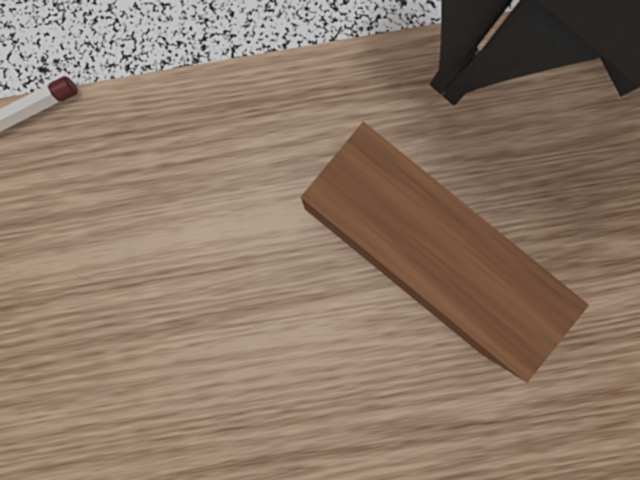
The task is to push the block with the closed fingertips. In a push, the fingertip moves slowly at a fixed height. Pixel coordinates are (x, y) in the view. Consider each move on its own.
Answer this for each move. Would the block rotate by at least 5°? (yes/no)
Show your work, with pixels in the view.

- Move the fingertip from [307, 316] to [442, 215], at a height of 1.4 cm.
Center of mass: [429, 251]
Looking along the push, its line passes 0.8 cm left of the center of mass.
Pushing on the left turns it clockwise.
Answer: yes

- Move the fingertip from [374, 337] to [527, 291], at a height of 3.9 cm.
Center of mass: [429, 251]
Looking along the push, its line passes 2.4 cm right of the center of mass.
Pushing on the right turns it counterclockwise.
Answer: yes

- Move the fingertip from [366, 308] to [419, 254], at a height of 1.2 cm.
Center of mass: [429, 251]
The line of the push goes through the center of mass.
That leaves almost no lever to turn it.
Answer: no

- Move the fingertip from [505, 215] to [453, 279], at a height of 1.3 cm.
Center of mass: [429, 251]
Looking along the push, its line passes 1.7 cm left of the center of mass.
Pushing on the left turns it clockwise.
Answer: yes

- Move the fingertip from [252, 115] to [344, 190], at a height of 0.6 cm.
Center of mass: [429, 251]
The line of the push goes through the center of mass.
That leaves almost no lever to turn it.
Answer: no

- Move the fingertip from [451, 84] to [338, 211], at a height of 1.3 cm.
Center of mass: [429, 251]
Looking along the push, its line passes 3.9 cm right of the center of mass.
Pushing on the right turns it counterclockwise.
Answer: yes
